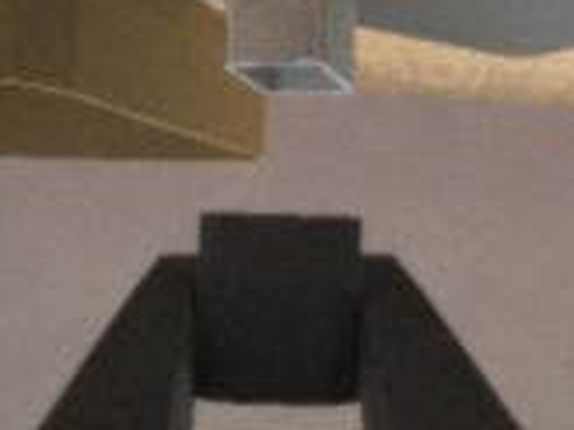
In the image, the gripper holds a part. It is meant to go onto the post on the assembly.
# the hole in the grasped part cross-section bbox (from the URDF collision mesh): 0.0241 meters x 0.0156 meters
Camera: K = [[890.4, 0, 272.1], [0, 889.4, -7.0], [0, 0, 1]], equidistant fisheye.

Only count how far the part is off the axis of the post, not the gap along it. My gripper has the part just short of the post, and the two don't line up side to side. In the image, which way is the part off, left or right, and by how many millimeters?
Left, 1 mm

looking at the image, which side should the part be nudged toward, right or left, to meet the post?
right

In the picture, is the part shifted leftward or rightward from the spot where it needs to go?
It's shifted leftward.
